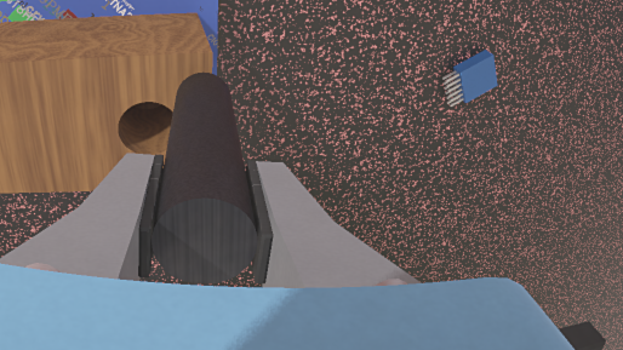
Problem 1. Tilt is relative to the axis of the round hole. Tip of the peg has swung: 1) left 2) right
2

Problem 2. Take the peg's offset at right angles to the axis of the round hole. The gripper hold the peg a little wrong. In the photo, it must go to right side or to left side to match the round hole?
Left side

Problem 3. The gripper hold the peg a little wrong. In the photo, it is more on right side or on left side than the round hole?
Right side

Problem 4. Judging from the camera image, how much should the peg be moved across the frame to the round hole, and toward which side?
20.4 mm toward the left

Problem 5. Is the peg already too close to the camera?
Yes

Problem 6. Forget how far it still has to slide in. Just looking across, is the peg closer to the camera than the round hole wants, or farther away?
closer

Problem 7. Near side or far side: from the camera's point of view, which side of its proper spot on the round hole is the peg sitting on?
Near side

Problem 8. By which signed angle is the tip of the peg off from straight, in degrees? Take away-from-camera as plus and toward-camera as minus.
+10.2°

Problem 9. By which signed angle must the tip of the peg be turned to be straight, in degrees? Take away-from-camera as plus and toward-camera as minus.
-10.2°
